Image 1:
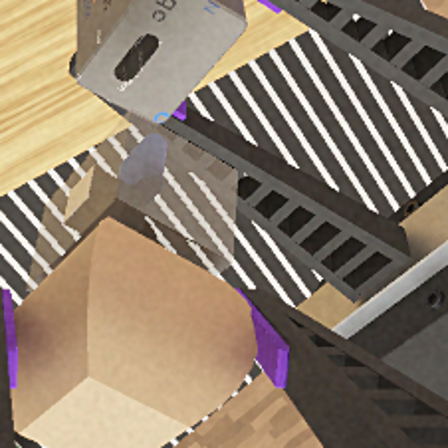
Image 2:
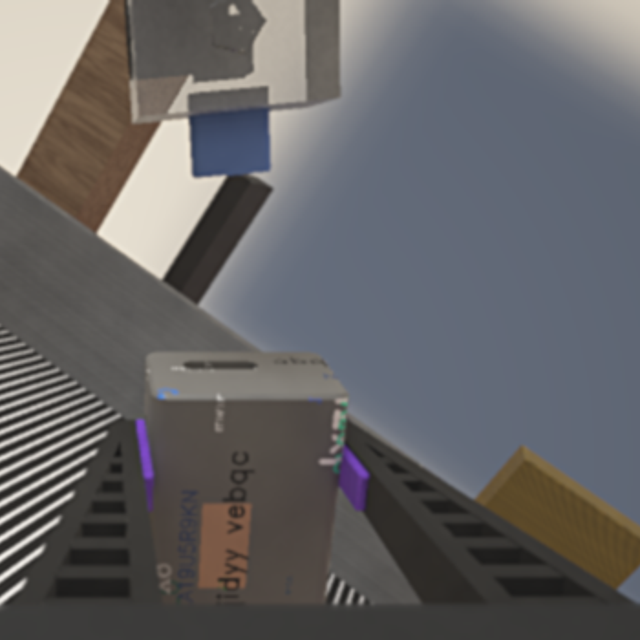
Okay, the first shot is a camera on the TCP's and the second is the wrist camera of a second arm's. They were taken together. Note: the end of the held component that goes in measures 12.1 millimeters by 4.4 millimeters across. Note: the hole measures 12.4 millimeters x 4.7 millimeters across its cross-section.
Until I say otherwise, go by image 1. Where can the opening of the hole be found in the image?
[136, 58]
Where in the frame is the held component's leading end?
[143, 154]
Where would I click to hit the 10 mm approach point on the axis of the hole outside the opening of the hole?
[138, 88]
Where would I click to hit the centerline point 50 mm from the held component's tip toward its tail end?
[110, 369]
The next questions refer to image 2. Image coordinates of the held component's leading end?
[231, 174]
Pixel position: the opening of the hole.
[220, 365]
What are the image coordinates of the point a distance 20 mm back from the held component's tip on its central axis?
[225, 32]
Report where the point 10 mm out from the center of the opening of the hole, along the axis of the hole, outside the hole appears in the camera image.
[223, 305]
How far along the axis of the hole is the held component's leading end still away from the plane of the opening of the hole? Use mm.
30 mm
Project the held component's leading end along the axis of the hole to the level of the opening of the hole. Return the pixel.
[220, 365]
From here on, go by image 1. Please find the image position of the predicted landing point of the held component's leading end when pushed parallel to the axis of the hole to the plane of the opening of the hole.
[136, 57]
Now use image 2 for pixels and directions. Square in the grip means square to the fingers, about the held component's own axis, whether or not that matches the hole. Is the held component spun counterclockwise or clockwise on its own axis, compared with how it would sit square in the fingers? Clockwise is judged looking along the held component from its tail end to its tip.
clockwise
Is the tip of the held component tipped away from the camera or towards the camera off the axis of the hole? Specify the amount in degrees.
towards, 6°
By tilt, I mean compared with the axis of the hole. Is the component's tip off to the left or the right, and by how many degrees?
The right, 6°
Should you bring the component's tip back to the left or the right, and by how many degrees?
The left, 6°
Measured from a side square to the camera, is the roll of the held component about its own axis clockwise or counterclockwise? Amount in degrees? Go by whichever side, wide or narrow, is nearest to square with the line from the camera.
counterclockwise, 8°
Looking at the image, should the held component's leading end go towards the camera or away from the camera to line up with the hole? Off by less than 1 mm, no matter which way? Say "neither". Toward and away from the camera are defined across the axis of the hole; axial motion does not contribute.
neither
